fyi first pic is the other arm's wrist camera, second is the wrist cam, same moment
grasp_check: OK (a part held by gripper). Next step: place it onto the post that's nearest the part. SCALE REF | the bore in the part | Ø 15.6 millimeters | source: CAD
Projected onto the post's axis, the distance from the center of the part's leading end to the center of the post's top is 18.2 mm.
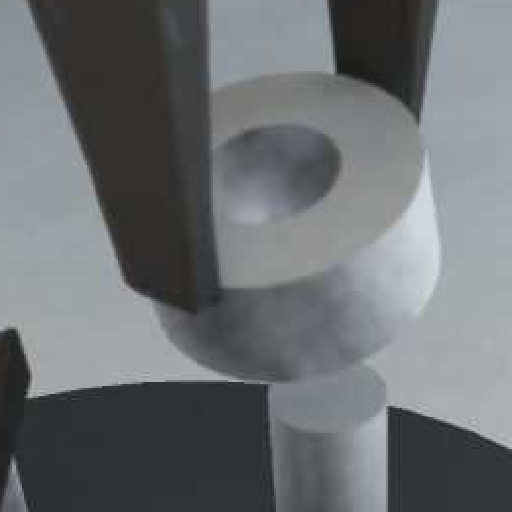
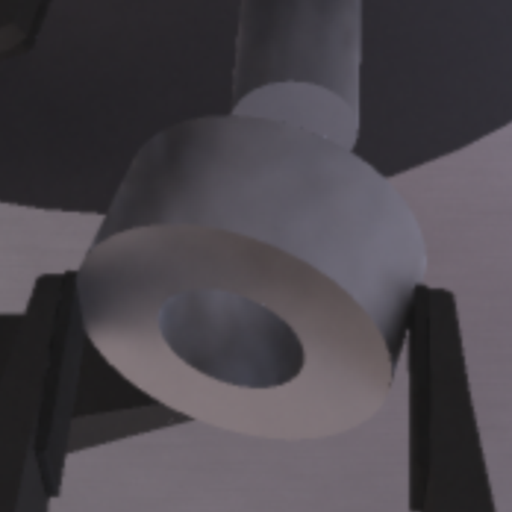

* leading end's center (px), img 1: x=296, y=271
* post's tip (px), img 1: x=327, y=393
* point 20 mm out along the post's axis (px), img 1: x=322, y=259
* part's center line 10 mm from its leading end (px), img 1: x=279, y=208
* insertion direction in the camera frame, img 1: [0.01, 0.76, 0.65]
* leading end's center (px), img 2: x=274, y=231
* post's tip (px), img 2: x=293, y=129
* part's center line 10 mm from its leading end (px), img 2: x=246, y=301
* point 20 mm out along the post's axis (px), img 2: x=286, y=261
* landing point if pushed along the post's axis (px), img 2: x=281, y=111
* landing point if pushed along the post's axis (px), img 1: x=302, y=392
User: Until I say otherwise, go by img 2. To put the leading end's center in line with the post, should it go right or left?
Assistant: right
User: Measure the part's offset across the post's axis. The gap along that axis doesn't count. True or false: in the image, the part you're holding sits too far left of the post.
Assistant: True
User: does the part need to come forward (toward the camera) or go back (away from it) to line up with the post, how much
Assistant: back, 2.8 mm
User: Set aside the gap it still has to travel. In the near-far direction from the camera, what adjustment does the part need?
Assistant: Move it farther from the camera.
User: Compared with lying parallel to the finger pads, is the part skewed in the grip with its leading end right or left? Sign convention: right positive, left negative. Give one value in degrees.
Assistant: 14.0
